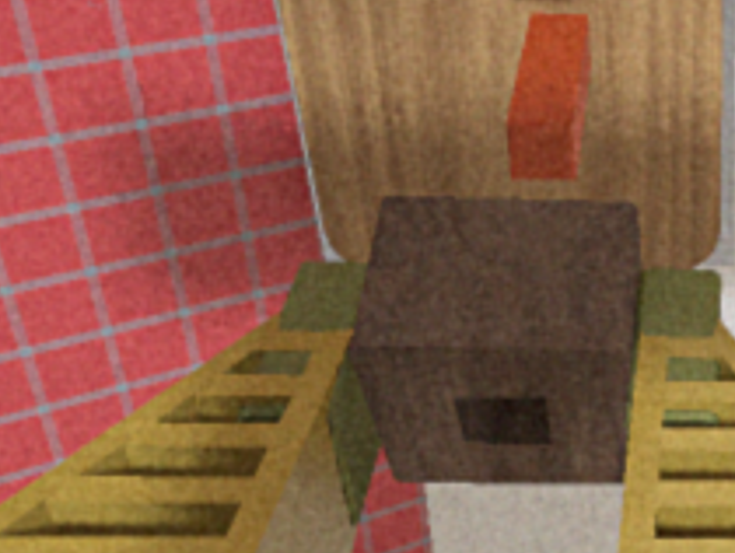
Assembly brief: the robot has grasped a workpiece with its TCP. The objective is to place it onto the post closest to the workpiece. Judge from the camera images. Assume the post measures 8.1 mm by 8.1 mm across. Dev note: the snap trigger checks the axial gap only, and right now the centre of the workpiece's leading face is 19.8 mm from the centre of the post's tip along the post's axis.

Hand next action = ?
Swing the workpiece's rear end 17 degrees towards the camera, pivoting on its leading end. Shift the workpiece 4 mm towards the camera. Then push it straight on.
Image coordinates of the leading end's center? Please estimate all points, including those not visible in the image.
(522, 274)
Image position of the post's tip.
(541, 155)
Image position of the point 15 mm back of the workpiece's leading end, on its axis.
(508, 384)
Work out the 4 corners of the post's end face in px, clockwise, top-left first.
(510, 130), (567, 131), (571, 179), (514, 179)
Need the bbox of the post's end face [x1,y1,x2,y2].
[510, 130, 571, 179]
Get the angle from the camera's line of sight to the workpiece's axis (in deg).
53 degrees
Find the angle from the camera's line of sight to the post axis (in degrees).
31 degrees
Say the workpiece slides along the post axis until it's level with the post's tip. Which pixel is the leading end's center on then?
(538, 184)
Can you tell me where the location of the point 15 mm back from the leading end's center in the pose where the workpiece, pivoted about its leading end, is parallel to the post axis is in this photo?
(508, 356)
